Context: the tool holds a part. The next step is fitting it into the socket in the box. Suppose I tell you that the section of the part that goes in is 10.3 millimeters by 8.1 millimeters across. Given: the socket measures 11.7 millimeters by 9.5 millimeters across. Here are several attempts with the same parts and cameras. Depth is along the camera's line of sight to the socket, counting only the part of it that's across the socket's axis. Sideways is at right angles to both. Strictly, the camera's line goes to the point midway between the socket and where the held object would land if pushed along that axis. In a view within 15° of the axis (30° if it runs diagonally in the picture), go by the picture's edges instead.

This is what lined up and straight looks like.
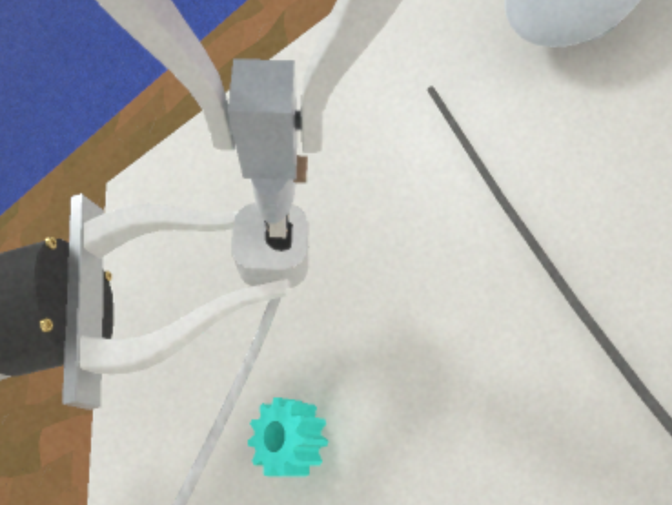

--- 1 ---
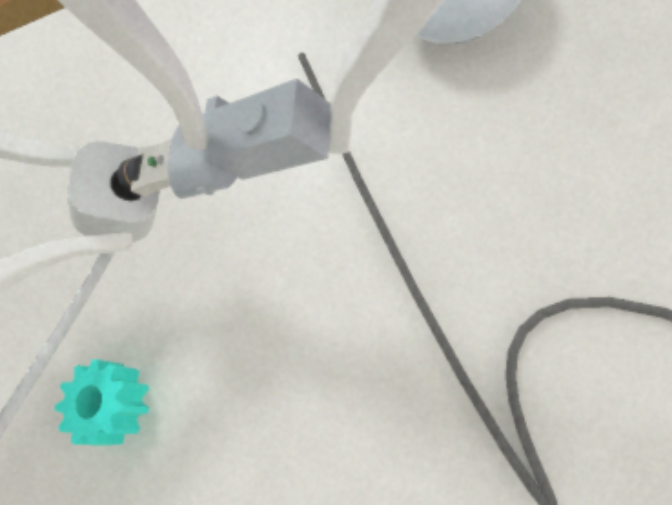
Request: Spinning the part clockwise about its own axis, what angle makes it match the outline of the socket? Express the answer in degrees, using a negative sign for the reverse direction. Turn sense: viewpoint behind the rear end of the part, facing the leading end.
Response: 0
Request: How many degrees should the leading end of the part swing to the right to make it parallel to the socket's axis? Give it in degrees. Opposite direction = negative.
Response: 32
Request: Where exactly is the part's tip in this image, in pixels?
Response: [131, 175]
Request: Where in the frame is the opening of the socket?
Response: [129, 183]
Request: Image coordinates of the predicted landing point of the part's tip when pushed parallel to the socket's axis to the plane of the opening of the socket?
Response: [130, 177]
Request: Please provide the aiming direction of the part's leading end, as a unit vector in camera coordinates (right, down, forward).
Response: [-0.78, 0.10, 0.62]

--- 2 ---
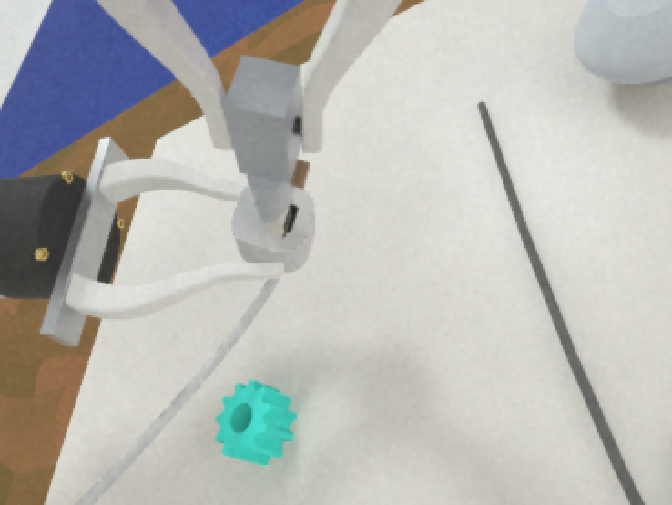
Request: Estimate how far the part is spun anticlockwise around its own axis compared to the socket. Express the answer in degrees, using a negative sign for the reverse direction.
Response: 2
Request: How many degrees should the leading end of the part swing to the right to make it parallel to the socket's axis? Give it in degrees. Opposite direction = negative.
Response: 0
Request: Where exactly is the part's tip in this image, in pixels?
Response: [280, 224]
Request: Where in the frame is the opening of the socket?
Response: [284, 217]
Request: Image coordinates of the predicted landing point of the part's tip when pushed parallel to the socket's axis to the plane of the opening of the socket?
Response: [280, 227]
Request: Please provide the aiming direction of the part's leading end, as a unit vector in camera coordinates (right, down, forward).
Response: [0.00, 0.39, 0.92]

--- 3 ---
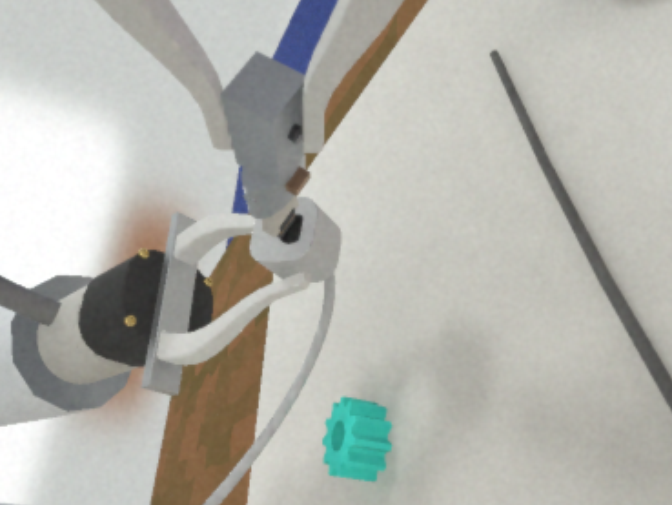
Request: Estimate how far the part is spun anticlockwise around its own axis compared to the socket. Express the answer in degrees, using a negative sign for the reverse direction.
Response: -23
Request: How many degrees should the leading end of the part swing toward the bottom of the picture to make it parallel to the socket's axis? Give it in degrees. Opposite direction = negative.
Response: -17
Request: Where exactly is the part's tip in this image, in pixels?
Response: [281, 224]
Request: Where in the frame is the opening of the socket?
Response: [292, 228]
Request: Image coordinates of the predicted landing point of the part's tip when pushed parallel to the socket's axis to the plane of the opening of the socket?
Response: [297, 238]
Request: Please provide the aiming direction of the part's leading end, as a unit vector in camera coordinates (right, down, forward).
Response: [0.00, 0.39, 0.92]

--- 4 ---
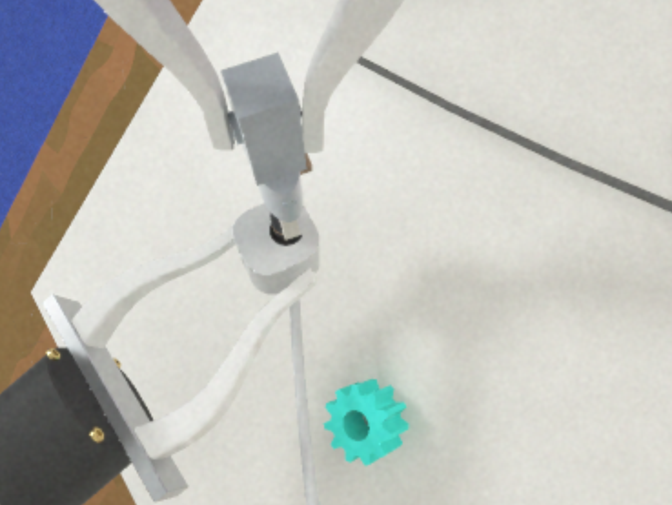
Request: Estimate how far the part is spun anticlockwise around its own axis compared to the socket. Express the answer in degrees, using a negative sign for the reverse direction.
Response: -6
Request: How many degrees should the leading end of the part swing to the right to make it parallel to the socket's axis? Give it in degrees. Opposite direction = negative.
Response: -1
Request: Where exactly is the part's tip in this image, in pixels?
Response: [287, 226]
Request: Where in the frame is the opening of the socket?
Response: [286, 229]
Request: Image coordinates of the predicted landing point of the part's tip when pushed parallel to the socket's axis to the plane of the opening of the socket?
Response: [287, 228]
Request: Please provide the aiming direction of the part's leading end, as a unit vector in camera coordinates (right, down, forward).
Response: [0.05, 0.40, 0.91]

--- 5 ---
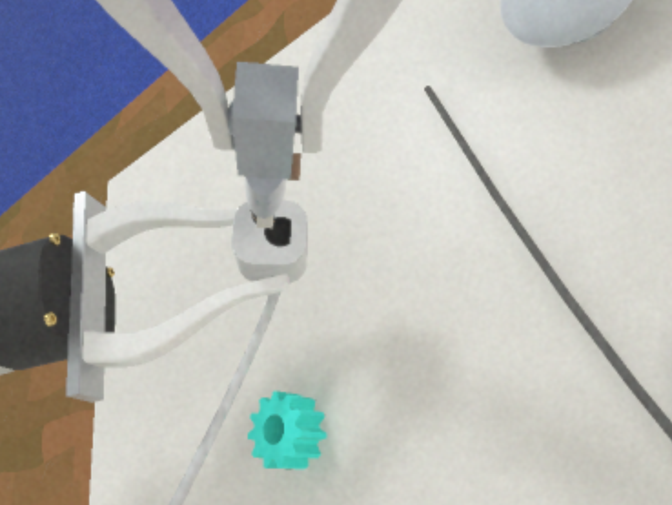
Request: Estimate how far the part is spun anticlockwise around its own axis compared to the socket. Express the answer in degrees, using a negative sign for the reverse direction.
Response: 0
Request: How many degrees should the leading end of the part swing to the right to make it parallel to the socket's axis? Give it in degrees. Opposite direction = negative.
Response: 4
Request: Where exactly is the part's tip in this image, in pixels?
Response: [265, 214]
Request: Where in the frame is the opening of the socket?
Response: [280, 231]
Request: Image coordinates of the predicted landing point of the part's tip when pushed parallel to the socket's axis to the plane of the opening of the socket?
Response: [268, 229]
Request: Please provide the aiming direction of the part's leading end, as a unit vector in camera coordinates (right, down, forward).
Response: [-0.08, 0.32, 0.95]

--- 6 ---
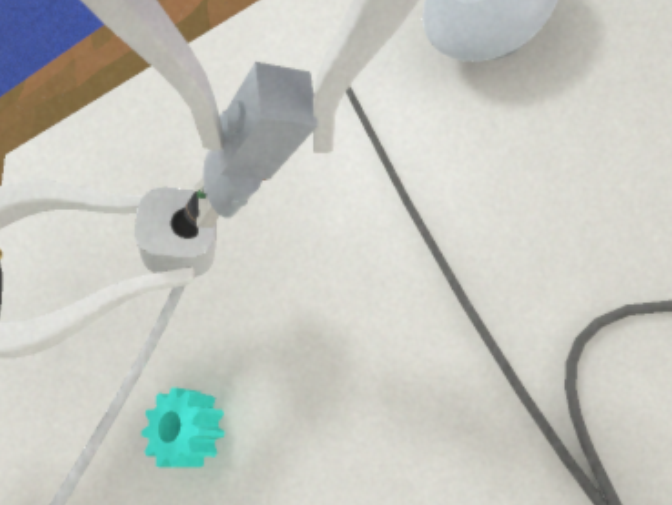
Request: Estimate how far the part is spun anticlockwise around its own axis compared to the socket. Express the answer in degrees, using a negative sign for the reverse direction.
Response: 10
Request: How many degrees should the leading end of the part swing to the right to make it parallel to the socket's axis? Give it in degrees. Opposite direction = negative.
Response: 17
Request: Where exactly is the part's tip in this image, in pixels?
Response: [198, 213]
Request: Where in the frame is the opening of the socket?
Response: [188, 222]
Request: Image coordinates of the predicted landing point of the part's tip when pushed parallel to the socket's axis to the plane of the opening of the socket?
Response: [199, 224]
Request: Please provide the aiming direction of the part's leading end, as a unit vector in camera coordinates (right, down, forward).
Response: [-0.44, 0.32, 0.84]
